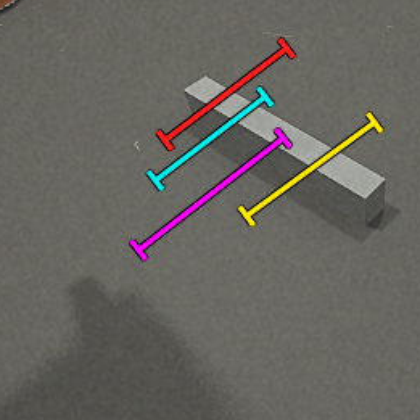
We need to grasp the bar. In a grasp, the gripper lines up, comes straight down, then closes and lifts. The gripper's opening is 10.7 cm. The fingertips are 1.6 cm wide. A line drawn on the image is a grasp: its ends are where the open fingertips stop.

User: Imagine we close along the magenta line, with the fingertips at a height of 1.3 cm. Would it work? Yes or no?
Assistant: No
